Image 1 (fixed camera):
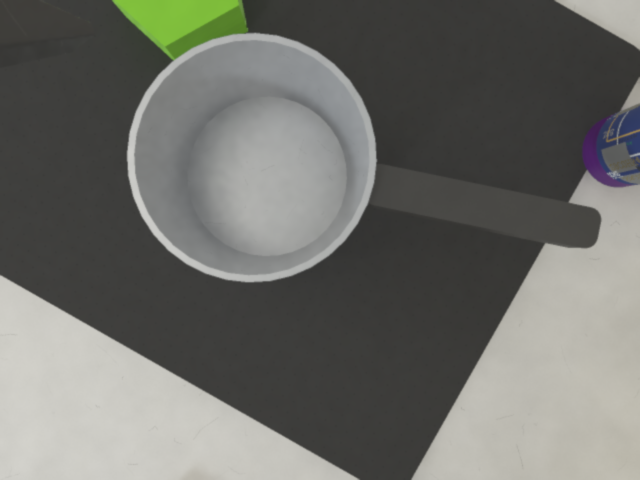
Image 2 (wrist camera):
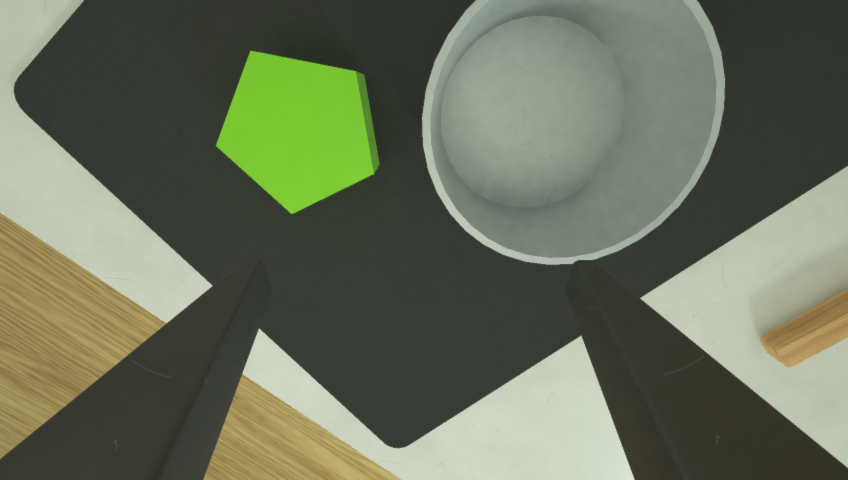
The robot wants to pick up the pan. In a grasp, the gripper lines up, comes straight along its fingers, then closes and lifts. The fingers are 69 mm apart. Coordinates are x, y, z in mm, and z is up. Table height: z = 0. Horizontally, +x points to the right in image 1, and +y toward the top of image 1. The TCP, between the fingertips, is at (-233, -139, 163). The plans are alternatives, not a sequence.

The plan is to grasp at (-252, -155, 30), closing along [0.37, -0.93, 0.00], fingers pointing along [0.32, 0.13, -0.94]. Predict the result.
A finger hits the pan on the way in.

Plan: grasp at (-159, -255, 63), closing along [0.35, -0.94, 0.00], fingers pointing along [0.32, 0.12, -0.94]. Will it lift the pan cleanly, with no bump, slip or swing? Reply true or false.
false
